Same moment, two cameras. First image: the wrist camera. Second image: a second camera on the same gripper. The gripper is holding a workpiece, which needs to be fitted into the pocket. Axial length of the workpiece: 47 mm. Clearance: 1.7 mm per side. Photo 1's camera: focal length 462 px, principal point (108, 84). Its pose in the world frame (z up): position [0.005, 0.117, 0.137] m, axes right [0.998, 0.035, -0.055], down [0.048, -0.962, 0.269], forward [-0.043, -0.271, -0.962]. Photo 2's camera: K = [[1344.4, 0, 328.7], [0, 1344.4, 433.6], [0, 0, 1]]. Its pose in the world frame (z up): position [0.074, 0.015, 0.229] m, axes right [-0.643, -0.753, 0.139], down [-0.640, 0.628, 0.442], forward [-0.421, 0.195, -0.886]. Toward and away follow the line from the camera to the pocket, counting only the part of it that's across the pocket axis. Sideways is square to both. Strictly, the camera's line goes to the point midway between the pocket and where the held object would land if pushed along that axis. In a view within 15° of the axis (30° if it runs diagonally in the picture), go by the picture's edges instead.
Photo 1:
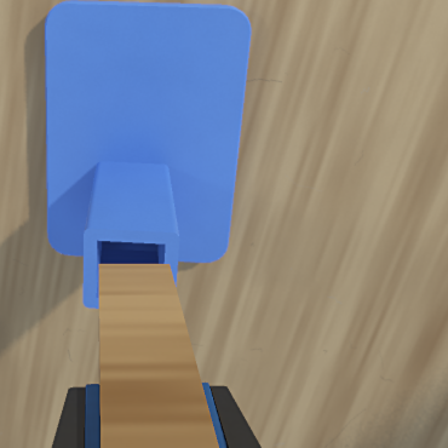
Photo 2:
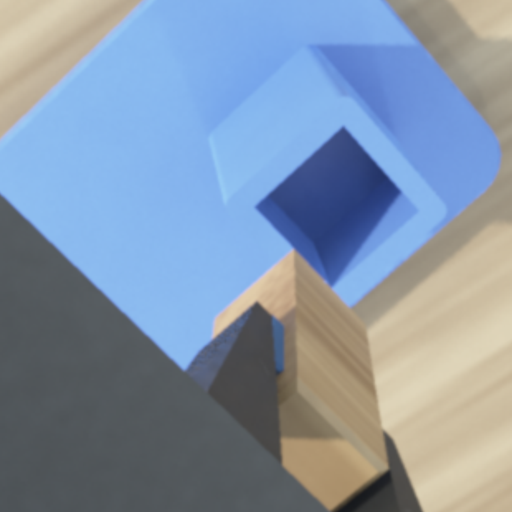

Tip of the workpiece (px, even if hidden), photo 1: (133, 292)
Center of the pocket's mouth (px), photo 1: (129, 271)
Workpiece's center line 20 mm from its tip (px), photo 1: (142, 366)
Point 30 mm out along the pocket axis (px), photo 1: (128, 364)
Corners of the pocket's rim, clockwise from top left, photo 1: (97, 240), (165, 244), (161, 301), (96, 297)
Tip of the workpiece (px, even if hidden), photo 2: (290, 318)
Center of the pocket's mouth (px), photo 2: (337, 209)
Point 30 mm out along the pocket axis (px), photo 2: (369, 273)
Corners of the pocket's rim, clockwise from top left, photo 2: (253, 206), (343, 125), (419, 211), (331, 288)
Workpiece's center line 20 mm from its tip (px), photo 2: (291, 374)
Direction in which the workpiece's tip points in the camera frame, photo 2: [-0.03, -0.43, 0.90]
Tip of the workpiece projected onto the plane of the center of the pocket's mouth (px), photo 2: (273, 262)
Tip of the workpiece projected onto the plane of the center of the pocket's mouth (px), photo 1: (133, 229)

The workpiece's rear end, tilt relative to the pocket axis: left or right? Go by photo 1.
Right

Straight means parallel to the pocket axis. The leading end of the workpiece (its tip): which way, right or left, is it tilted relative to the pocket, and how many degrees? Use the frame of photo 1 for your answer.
Left, 5°

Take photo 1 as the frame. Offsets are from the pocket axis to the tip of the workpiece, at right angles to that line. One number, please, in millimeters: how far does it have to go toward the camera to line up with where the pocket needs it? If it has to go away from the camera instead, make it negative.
-13.1 mm

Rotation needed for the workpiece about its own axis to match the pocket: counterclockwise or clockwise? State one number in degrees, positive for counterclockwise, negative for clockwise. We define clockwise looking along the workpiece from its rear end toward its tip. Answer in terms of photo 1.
-1

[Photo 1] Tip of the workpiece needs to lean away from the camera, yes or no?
No
